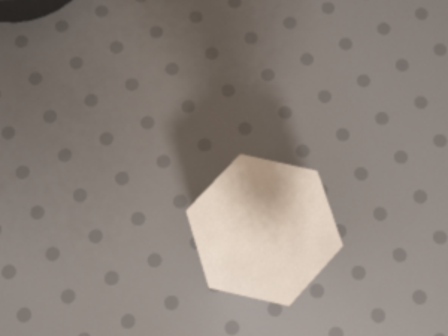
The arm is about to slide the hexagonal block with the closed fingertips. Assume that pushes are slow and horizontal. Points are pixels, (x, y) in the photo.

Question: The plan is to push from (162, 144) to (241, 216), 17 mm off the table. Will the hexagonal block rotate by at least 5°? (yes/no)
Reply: no
